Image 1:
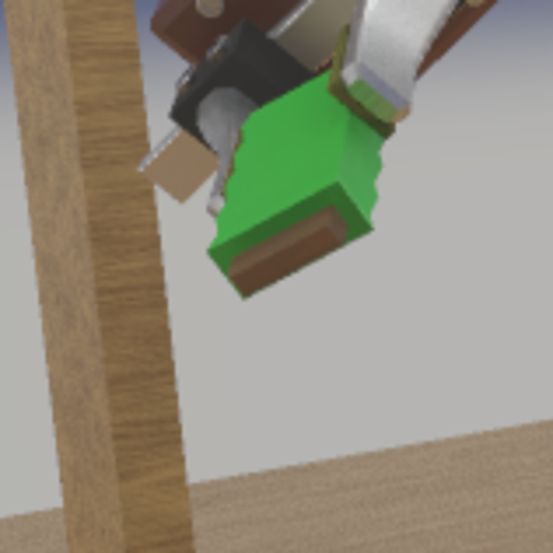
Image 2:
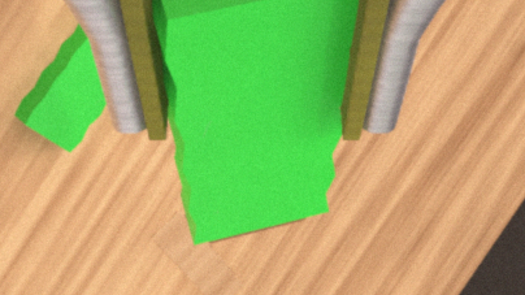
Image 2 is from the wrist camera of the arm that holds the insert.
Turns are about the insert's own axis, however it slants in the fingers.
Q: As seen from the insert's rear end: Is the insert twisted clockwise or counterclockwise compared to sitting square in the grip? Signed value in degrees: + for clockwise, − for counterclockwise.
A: -15.5
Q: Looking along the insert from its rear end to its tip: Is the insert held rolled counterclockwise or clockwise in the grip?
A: Counterclockwise
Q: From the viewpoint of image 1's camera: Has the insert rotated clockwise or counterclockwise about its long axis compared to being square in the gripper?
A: Clockwise
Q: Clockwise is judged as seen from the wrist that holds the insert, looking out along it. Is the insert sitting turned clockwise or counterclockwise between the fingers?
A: Counterclockwise
